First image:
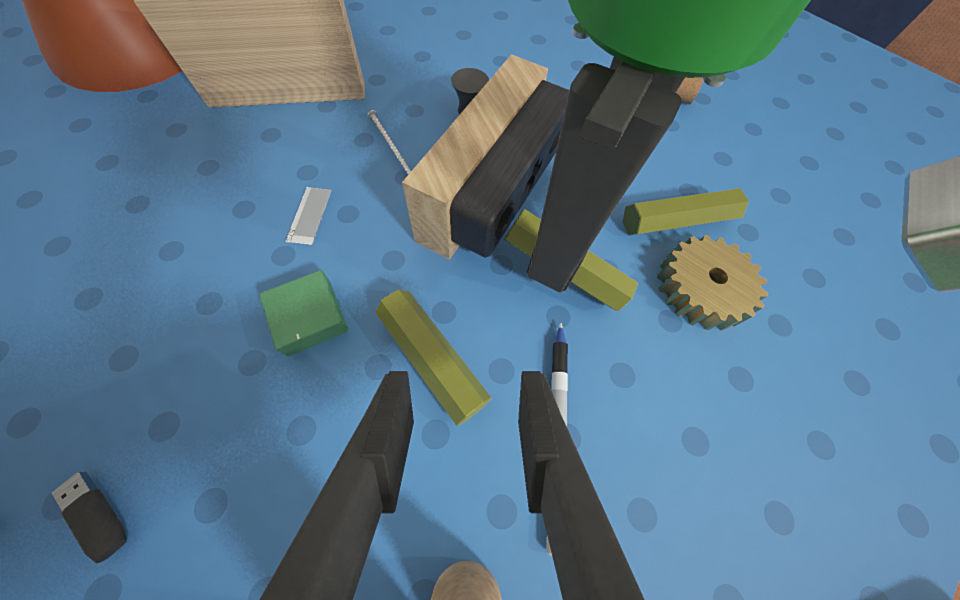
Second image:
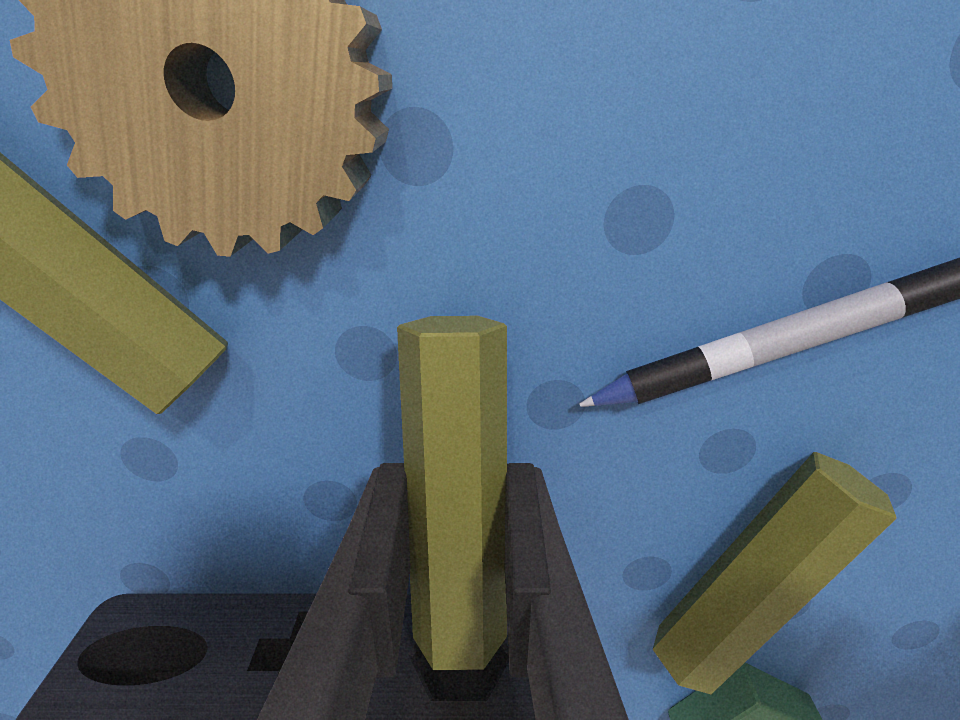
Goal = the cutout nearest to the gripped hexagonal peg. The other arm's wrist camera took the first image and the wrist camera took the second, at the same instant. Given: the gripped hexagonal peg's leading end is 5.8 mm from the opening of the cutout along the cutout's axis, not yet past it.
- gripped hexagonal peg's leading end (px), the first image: (513, 224)
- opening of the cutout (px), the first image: (504, 220)
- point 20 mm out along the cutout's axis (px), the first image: (535, 234)
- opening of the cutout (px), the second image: (460, 654)
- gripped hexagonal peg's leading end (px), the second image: (460, 639)
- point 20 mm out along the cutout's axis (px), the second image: (458, 600)
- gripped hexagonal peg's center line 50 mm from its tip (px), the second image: (455, 449)
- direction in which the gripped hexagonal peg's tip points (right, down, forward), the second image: [0.01, 0.97, 0.25]
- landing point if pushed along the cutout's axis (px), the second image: (460, 654)
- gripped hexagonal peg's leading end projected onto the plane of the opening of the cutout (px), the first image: (504, 220)
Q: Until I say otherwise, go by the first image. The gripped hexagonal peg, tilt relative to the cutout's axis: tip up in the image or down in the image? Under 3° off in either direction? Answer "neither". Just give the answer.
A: up
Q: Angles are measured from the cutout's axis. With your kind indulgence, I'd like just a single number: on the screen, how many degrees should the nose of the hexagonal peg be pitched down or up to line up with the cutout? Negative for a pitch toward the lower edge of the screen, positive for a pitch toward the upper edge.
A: -7.4°
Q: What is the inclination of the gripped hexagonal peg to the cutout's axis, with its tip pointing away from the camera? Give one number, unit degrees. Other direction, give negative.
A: -11.5
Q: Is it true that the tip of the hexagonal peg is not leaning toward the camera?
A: No
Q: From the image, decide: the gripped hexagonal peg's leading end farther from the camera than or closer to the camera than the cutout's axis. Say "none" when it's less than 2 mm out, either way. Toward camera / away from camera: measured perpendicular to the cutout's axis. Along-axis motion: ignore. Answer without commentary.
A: none
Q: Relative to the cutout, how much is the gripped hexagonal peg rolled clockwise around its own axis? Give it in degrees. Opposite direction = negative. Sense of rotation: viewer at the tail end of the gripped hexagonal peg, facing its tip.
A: 0.0
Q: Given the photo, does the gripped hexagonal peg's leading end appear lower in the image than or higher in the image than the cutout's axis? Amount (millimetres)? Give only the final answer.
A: 0 mm
